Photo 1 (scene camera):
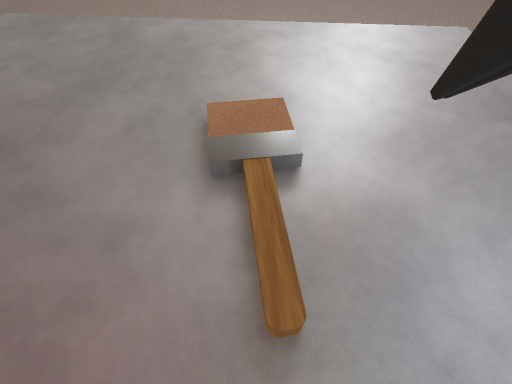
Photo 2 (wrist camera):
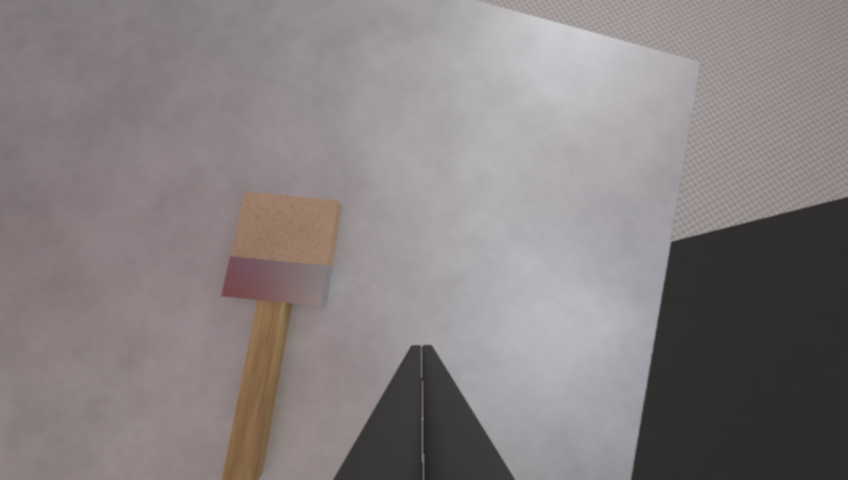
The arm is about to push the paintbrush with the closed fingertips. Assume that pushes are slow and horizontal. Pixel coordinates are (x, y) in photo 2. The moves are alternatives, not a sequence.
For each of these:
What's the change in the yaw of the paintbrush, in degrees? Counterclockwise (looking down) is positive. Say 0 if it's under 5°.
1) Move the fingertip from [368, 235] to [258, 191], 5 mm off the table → 34
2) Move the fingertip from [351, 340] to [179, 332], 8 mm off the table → -45
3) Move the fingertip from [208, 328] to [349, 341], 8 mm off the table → 45
